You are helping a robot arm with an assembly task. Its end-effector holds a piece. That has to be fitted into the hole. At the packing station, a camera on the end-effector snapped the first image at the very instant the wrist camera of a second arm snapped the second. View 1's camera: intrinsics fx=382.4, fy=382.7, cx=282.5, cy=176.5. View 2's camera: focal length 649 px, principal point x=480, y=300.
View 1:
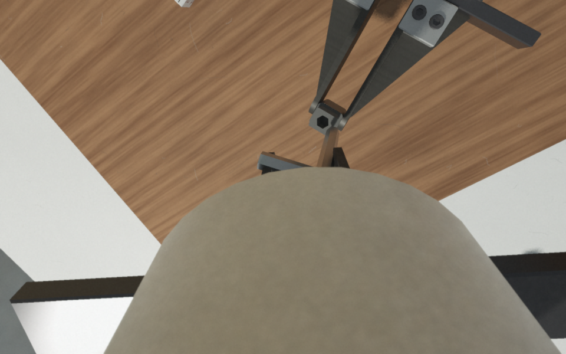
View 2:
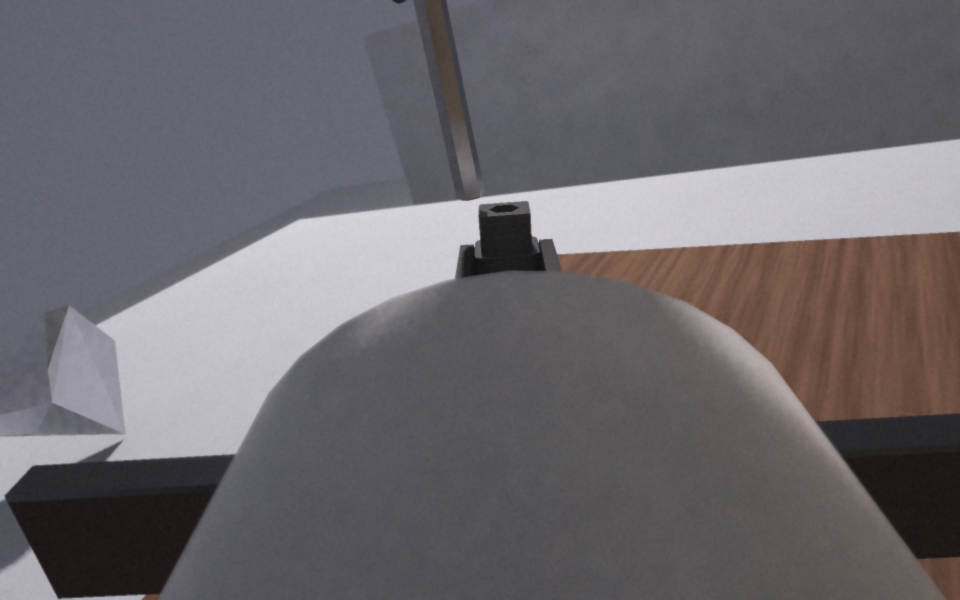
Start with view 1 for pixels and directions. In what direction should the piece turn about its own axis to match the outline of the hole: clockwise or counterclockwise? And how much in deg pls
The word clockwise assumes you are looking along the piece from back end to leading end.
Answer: Clockwise, 12°
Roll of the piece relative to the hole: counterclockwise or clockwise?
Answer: Counterclockwise
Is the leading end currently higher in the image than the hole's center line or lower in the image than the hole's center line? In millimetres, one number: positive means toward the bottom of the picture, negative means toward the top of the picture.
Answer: 3.8
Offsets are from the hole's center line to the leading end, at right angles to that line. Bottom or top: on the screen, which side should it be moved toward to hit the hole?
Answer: top
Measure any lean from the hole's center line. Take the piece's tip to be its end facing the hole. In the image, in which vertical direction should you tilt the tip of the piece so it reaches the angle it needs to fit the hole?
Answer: Down
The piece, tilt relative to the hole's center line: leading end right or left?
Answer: Left
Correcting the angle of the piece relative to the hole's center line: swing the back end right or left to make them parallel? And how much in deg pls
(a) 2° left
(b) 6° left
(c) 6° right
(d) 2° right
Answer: b
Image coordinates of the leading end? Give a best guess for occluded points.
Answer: x=332, y=131
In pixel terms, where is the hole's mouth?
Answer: x=322, y=122
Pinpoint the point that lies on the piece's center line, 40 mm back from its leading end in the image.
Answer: x=326, y=160
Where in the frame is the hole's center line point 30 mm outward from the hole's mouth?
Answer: x=308, y=134
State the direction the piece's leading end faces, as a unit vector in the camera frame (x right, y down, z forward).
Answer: [0.17, -0.36, 0.92]
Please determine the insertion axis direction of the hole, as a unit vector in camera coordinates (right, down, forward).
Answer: [0.27, -0.29, 0.92]
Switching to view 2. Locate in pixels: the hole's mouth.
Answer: x=504, y=208
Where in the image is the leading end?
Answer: x=471, y=197
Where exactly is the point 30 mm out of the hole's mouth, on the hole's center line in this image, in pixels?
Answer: x=493, y=50
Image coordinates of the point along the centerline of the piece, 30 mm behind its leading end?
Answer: x=438, y=41
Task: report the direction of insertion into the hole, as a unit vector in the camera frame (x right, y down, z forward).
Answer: [0.08, 0.91, 0.40]
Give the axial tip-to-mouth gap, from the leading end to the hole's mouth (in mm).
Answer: 2.6 mm
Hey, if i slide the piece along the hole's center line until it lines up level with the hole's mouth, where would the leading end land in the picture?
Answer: x=472, y=209
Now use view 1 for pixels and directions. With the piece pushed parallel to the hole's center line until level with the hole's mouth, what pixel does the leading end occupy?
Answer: x=333, y=130
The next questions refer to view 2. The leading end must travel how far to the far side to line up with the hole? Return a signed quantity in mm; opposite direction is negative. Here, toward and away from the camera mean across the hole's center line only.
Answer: -1.1
